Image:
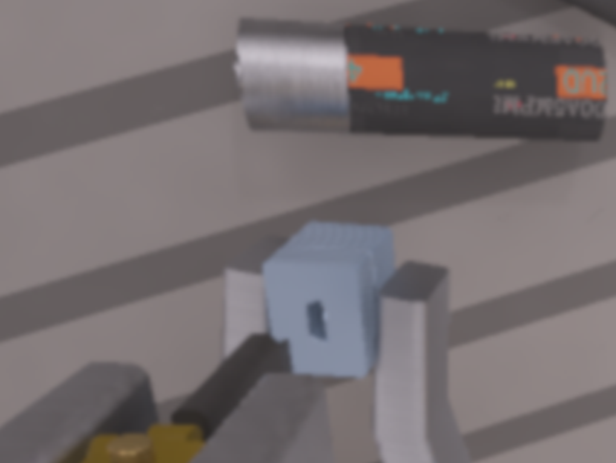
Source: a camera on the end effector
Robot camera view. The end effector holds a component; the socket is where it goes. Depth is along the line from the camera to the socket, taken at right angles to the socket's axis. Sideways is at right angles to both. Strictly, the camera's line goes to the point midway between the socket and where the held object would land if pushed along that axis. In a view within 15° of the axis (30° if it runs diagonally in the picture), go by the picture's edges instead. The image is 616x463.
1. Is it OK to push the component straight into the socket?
Yes. It's lined up and straight, so guide it straight in.
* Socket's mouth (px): (315, 321)
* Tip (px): (284, 357)
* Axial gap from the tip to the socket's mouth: 15.4 mm
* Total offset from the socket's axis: 0.0 mm
